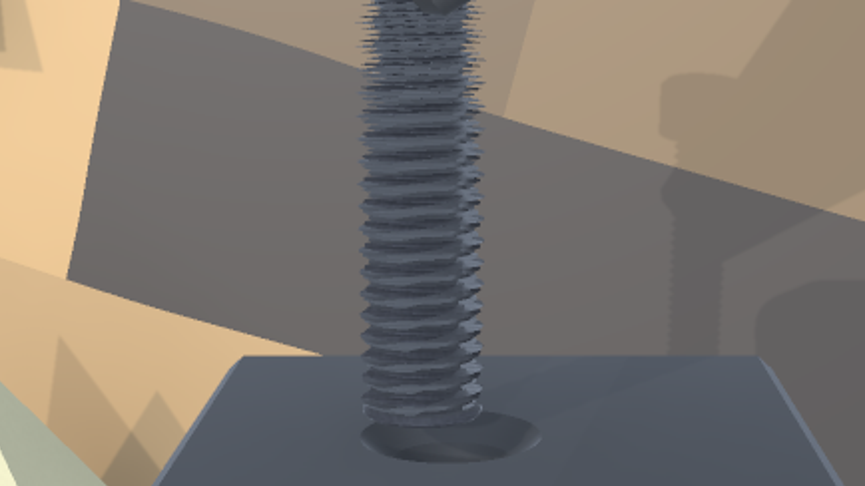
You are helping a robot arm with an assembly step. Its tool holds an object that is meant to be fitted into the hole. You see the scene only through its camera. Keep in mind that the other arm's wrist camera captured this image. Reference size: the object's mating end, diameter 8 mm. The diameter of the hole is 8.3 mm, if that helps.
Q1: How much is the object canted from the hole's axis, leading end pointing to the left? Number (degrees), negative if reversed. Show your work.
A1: Leading end at [422, 413]
20 mm back along its center line: [421, 95]
If it were straight, that would be at [415, 96]
The difference has a component of 5.7 px to the right
At about 16.49 px/mm, that's 5.7 / 16.49 = 0.3 mm
Its rear end leans asin(0.3 / 20) = 1° that way, so its leading end points to the left
So: +1

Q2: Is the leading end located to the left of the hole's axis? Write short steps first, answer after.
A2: Leading end at [422, 413], hole at [450, 435]
Gap along the axis ≈ 1.5 mm
Pushed straight in, it lands at [422, 436]
Its miss has a component of 28.3 px to the left
Scale that way ≈ 15.26 px/mm
Offset = 28.3 / 15.26 = 1.9 mm
So: Yes
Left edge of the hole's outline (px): [387, 436]
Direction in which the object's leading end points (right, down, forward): [-0.02, 0.94, 0.33]
